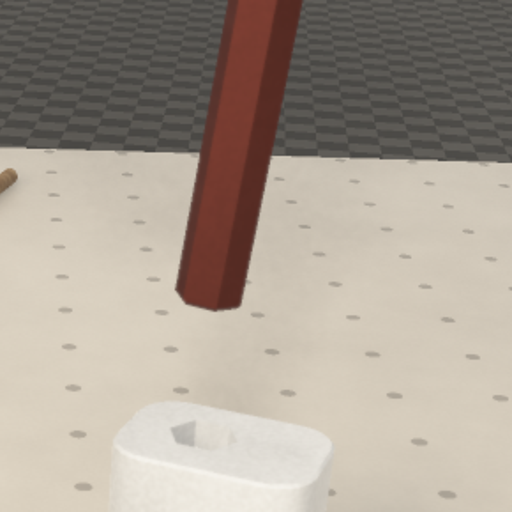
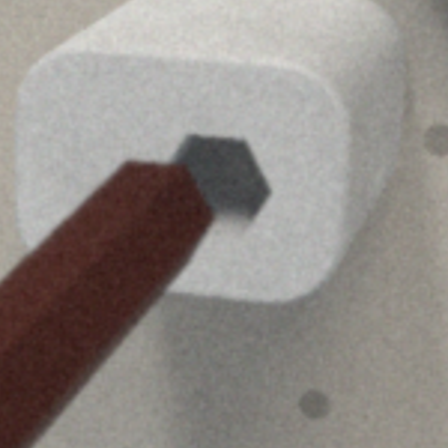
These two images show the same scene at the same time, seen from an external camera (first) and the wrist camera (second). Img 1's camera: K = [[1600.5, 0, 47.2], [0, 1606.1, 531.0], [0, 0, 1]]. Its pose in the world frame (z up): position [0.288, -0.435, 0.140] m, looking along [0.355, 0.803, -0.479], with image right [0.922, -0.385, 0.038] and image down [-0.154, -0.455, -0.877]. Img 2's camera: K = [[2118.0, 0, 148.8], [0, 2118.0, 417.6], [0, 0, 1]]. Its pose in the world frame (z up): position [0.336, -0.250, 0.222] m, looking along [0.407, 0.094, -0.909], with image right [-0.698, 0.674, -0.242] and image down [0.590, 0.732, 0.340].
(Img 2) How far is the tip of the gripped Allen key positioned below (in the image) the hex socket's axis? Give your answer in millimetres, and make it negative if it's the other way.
-3.6

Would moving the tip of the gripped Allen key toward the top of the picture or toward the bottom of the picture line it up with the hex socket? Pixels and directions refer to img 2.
down

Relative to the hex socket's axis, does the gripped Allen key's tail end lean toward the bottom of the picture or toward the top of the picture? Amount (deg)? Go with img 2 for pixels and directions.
5 degrees down

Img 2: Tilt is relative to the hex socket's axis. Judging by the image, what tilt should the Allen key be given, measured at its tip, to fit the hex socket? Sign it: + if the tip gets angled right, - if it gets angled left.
-4°

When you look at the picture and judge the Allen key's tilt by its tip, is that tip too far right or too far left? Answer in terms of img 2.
The tip is too far right.
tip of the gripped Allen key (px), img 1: [207, 301]
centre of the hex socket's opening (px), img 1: [203, 435]
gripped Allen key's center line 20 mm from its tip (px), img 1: [233, 162]
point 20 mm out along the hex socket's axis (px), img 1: [215, 309]
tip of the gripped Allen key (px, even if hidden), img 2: [159, 210]
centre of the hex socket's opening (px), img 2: [214, 187]
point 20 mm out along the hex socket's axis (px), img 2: [162, 245]
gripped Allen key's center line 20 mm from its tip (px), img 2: [73, 301]
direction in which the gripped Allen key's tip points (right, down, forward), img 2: [0.32, -0.42, 0.85]
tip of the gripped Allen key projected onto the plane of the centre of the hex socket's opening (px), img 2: [218, 148]
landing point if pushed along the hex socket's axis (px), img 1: [194, 443]
